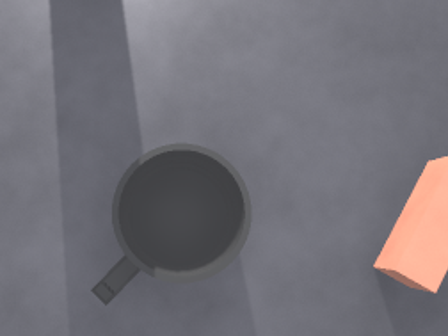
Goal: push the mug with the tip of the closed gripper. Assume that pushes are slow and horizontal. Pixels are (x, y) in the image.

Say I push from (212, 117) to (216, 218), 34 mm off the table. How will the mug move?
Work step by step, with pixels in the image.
In the image, it goes mostly down.
The center of mass is at (172, 222).
The push's line passes right of the center of mass.
Pushing down, right of the center of mass, turns it clockwise.
Answer: It slides, and turns clockwise by about 45° (seen from above).
